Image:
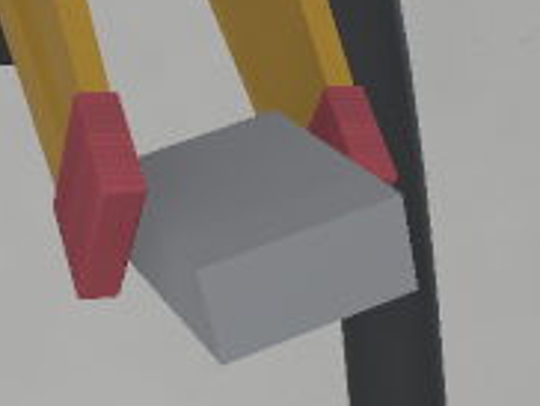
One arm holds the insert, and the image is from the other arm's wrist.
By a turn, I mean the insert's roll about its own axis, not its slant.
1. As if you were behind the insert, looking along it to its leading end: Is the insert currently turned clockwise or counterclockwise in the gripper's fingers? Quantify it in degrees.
16° clockwise
